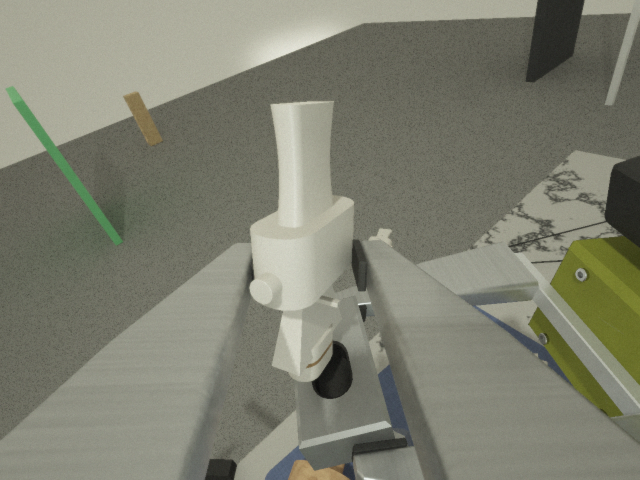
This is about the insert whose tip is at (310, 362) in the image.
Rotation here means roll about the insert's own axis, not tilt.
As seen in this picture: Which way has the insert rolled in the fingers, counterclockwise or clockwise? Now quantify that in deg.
28° clockwise

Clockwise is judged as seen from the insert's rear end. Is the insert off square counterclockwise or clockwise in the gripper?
Clockwise

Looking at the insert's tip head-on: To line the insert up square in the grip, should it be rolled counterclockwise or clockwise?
Clockwise
